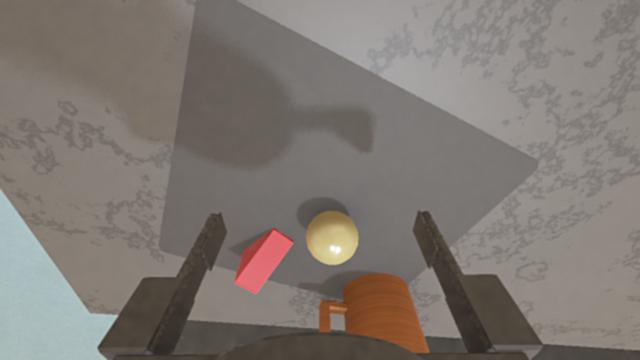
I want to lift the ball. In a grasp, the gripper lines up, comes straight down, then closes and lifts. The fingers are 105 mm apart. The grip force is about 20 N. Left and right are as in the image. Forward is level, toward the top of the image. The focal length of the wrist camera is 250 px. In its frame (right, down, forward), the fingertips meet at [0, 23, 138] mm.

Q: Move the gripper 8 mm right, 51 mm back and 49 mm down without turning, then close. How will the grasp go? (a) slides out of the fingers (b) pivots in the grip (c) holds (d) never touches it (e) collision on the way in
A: c
